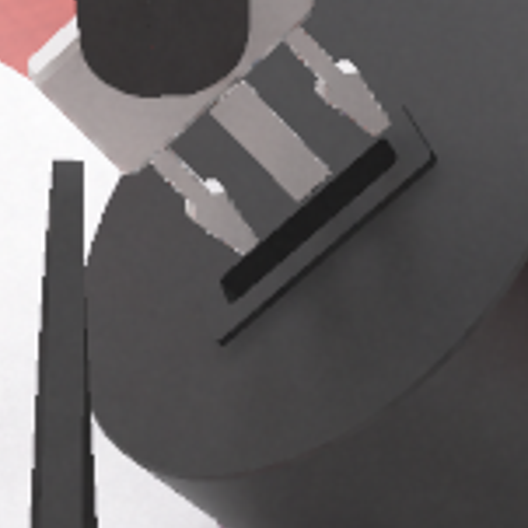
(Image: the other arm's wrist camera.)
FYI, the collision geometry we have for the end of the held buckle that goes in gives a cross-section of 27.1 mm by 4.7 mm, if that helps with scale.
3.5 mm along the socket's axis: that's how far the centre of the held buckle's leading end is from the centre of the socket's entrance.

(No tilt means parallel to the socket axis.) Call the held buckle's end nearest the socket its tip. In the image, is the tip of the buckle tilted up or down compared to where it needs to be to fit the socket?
down
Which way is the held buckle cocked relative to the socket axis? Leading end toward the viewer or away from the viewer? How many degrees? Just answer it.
Toward, 7 degrees
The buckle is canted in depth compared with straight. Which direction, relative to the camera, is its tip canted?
Toward the camera
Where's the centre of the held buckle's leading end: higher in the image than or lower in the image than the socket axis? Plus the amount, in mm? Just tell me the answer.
Higher, 4.0 mm
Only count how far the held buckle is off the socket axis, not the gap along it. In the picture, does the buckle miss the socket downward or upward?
It misses upward in the picture.
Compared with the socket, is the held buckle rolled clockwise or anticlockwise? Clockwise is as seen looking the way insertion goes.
Anticlockwise
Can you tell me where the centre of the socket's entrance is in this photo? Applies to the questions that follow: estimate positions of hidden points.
x=306, y=221
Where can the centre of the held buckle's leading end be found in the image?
x=311, y=182
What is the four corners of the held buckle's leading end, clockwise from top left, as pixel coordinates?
x=232, y=241, x=378, y=109, x=391, y=122, x=242, y=256
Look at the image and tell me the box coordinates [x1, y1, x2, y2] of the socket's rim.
[218, 134, 399, 307]
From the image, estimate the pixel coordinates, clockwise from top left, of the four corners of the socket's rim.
x=218, y=279, x=384, y=134, x=399, y=159, x=229, y=307
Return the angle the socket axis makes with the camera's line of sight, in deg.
55 degrees
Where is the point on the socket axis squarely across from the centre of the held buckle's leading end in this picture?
x=287, y=205
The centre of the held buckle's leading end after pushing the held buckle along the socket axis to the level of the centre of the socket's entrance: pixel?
x=329, y=198
